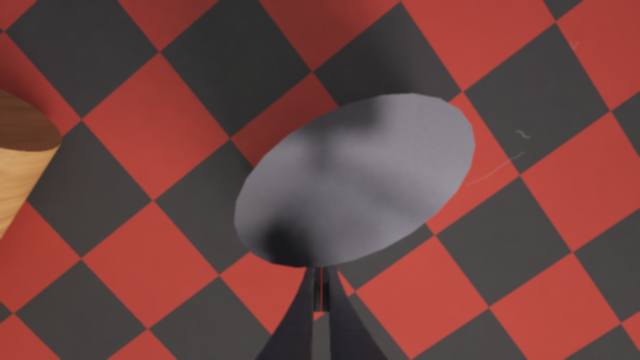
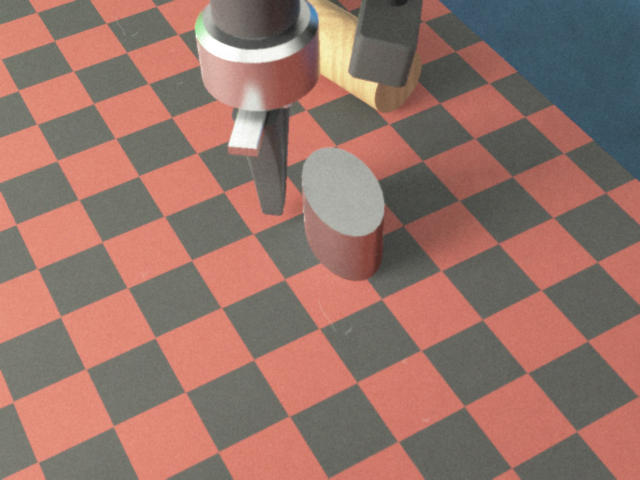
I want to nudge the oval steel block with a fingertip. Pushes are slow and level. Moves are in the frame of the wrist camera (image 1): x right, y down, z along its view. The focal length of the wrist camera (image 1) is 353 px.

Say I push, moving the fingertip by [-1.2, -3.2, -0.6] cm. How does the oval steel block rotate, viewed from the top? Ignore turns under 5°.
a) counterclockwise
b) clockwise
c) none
b
